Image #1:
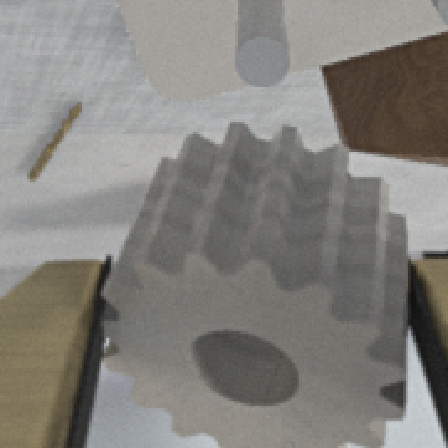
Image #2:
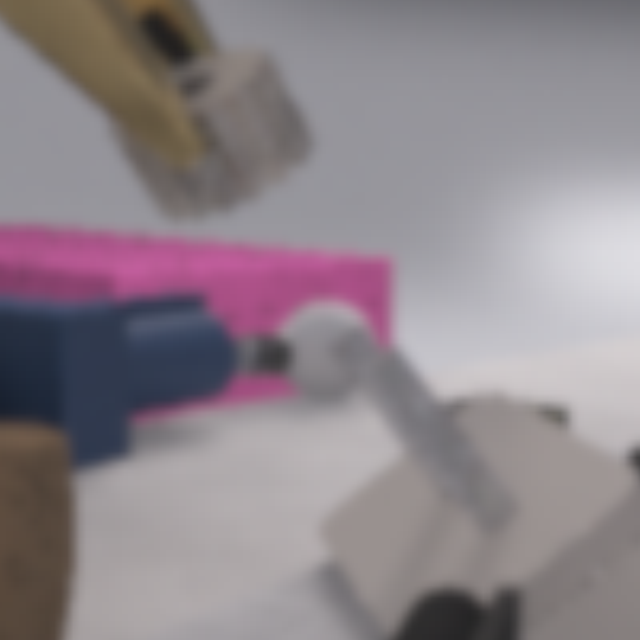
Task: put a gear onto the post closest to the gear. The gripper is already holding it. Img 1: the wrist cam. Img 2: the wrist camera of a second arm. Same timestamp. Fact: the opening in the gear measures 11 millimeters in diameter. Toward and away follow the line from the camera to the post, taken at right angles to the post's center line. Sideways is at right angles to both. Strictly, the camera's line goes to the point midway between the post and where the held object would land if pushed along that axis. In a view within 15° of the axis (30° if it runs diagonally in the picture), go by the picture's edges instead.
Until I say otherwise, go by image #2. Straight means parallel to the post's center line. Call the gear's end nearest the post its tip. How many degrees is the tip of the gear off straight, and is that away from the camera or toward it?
14°, away from the camera
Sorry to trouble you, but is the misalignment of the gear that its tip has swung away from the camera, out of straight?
Yes
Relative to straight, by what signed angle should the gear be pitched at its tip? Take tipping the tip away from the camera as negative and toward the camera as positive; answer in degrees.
+14°
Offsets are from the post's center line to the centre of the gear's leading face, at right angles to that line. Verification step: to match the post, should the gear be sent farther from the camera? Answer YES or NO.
NO
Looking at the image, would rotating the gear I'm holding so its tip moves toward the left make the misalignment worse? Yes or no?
Yes
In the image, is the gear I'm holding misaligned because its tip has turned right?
No
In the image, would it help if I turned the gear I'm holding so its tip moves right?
Yes
